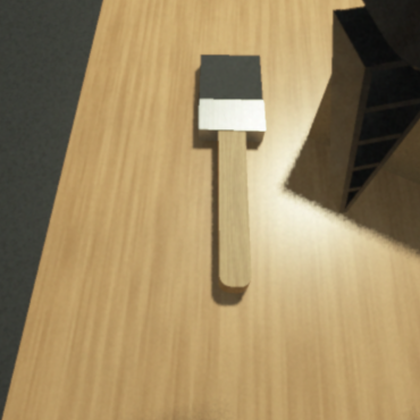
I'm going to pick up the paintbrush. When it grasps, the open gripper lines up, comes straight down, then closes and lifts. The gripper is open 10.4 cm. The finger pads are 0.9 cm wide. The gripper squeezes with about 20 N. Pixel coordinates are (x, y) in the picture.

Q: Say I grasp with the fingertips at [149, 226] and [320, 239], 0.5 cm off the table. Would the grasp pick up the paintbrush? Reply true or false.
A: true
